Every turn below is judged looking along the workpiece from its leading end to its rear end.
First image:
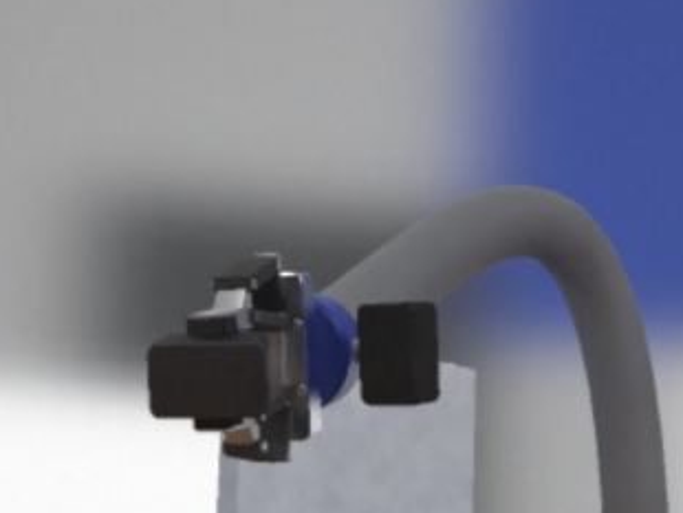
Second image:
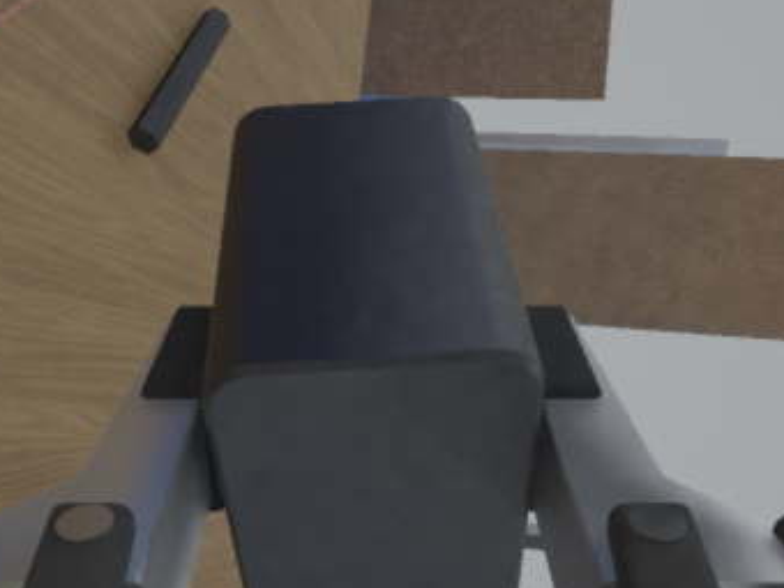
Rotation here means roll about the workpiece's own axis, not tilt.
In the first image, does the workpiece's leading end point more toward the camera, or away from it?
Toward
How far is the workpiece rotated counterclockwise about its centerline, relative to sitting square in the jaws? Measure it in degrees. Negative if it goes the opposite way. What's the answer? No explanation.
-2
